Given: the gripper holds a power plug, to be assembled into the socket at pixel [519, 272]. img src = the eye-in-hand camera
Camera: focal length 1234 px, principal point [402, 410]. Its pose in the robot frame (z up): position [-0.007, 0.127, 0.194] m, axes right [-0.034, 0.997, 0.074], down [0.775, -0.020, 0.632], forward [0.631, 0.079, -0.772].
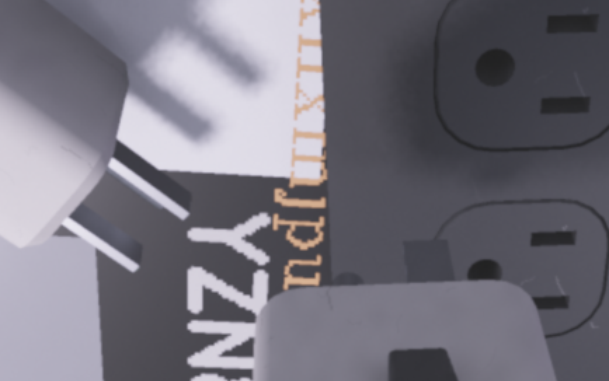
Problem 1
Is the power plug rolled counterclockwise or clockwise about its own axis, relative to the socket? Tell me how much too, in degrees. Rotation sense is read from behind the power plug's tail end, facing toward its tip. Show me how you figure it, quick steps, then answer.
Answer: Across its tip, its midline runs from [331, 284] to [445, 280]
Matched to the socket, that would run from [331, 284] to [445, 280]
So it's rolled about 0°
Final answer: 0°
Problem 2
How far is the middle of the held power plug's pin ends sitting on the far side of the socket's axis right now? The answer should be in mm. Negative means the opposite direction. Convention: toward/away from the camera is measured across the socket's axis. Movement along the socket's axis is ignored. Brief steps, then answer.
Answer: Tip at [388, 282], socket at [519, 272]
Gap along the axis ≈ 22.8 mm
Pushed straight in, it lands at [379, 203]
Its miss has a component of 96.9 px towards the camera
Scale that way ≈ 5.26 px/mm
Offset = 96.9 / 5.26 = 18.4 mm
Final answer: -18.4
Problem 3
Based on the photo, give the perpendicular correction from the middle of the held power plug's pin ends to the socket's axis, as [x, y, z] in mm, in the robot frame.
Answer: [13.4, 23.8, 0.0]
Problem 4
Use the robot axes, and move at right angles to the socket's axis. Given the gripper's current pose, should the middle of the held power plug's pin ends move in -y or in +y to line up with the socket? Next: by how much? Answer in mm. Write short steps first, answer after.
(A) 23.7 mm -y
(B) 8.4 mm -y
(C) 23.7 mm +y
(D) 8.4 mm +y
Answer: Move right ≈ 20.1 mm, along [-0.23, 0.97, 0.00]
Move away from the camera ≈ 18.4 mm, along [0.97, 0.23, 0.00]
y: 20.1 × 0.97 + 18.4 × 0.23 = 23.7 mm
Final answer: C
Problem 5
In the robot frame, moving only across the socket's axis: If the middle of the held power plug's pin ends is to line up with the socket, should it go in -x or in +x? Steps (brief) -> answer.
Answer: Move right ≈ 20.1 mm, along [-0.23, 0.97, 0.00]
Move away from the camera ≈ 18.4 mm, along [0.97, 0.23, 0.00]
x: 20.1 × -0.23 + 18.4 × 0.97 = 13.2 mm
Final answer: +x
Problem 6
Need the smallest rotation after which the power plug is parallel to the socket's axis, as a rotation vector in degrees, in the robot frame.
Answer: [0, 0, 0]
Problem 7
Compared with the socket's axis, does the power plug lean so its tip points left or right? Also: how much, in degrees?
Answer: 0°
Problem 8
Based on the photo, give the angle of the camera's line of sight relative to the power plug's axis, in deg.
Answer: 34°
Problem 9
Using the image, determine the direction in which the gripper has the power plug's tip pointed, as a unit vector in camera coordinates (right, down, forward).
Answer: [-0.07, -0.63, 0.77]
